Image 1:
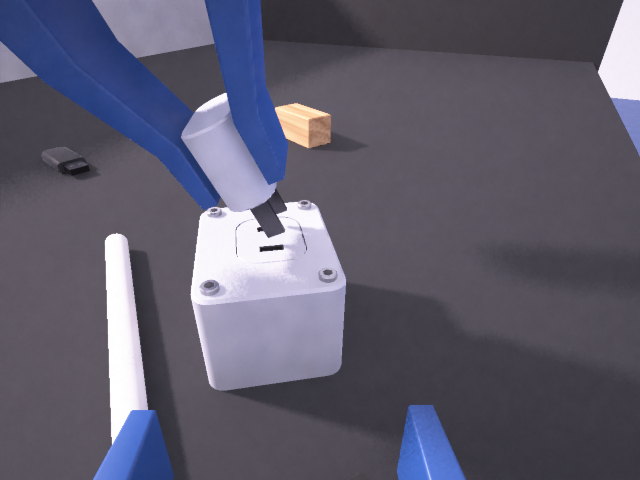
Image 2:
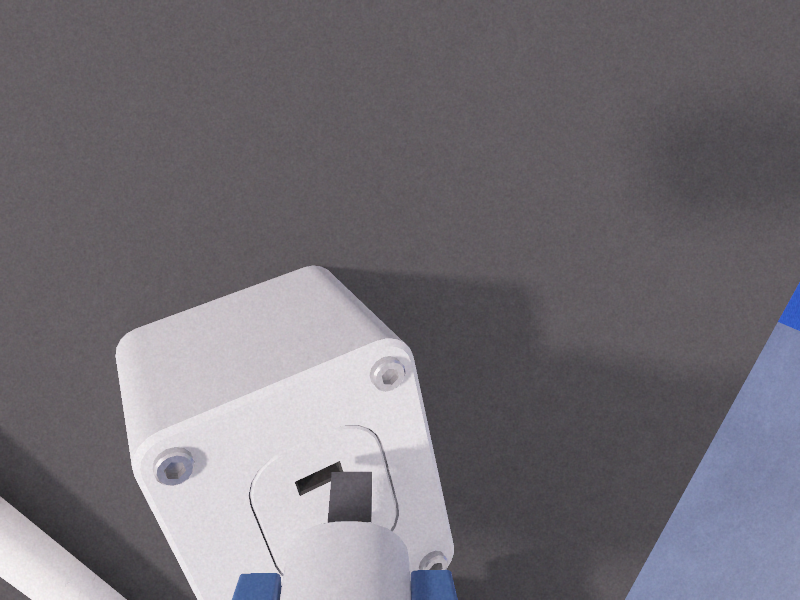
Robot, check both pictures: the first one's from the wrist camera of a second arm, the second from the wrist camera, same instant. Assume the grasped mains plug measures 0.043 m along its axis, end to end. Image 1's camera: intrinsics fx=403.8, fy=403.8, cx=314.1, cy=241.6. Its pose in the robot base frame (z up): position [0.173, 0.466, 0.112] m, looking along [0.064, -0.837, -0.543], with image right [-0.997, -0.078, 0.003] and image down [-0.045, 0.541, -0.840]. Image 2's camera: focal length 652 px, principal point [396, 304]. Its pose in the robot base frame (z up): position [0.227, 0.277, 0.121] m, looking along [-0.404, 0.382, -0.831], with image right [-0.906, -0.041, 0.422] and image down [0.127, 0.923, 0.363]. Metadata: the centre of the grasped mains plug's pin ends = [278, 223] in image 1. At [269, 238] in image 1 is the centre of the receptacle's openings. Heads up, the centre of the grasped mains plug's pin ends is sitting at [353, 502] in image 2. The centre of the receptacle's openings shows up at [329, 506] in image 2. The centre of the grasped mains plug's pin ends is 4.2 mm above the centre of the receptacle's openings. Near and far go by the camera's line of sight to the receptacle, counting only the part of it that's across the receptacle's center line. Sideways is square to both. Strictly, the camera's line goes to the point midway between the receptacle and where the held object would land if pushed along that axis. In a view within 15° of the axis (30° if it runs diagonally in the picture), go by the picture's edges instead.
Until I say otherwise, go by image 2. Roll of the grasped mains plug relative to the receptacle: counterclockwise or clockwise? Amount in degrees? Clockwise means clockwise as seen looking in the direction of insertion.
11 deg clockwise
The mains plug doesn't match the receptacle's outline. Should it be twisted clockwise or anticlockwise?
anticlockwise
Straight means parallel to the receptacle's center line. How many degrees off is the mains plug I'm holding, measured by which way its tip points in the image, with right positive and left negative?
24°
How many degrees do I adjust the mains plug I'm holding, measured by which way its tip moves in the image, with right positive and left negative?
-24°
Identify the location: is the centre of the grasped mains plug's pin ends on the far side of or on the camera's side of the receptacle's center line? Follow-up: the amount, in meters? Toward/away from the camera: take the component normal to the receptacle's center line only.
0.002 m to the camera's side
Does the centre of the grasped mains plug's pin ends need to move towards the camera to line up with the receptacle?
no
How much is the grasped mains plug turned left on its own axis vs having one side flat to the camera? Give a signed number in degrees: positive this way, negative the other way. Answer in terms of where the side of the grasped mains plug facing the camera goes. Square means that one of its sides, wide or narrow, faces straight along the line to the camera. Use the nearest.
+3
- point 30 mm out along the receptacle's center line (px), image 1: [264, 154]
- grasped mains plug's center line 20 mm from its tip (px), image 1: [250, 176]
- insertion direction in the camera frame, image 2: [-0.42, -0.36, 0.83]
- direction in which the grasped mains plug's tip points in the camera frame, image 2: [-0.03, -0.49, 0.87]
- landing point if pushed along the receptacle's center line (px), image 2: [344, 487]
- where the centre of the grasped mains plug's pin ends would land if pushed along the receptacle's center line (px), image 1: [278, 233]
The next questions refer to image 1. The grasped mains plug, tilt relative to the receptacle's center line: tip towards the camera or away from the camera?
away
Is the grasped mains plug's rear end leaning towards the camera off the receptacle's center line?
yes
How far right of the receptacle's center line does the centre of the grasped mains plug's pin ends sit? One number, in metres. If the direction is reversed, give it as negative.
+0.003
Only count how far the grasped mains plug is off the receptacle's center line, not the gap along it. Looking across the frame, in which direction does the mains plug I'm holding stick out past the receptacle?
To the right.
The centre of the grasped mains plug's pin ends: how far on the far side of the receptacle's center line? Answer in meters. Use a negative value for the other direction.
+0.003
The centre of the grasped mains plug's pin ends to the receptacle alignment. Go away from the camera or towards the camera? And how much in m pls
0.003 m towards
